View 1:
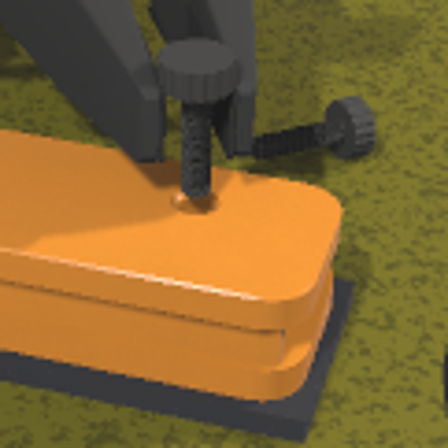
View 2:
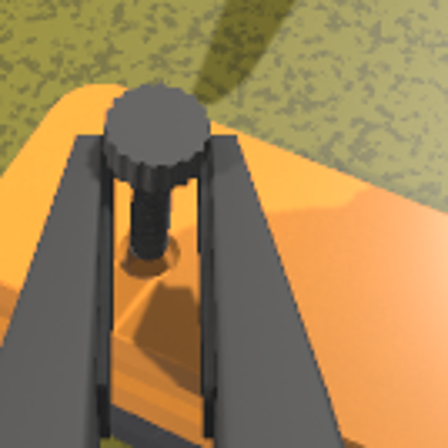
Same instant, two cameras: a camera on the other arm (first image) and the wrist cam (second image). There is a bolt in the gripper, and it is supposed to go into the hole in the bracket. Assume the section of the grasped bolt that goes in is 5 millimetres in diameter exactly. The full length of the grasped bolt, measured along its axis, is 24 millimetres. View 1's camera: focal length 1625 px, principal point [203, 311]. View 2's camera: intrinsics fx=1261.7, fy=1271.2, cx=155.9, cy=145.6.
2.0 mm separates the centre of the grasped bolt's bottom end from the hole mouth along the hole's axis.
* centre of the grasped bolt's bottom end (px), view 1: [196, 190]
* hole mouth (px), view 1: [195, 201]
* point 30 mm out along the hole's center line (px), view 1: [205, 29]
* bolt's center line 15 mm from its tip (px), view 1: [196, 107]
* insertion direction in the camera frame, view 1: [-0.05, 0.82, 0.57]
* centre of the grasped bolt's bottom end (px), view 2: [148, 245]
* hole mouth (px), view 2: [148, 253]
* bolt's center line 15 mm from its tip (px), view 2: [153, 172]
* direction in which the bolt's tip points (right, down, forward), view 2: [-0.05, 0.62, 0.78]
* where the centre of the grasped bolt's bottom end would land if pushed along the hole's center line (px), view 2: [148, 254]
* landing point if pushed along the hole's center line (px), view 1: [195, 201]

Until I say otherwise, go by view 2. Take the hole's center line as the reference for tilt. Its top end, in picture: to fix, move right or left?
left

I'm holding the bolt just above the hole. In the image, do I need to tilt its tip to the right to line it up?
Yes

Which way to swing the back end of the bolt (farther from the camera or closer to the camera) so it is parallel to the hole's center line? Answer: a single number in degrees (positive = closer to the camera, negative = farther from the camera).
+1

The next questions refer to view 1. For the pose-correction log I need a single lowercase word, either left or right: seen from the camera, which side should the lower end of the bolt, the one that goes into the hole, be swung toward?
left

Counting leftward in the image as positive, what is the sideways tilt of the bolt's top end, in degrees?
3°
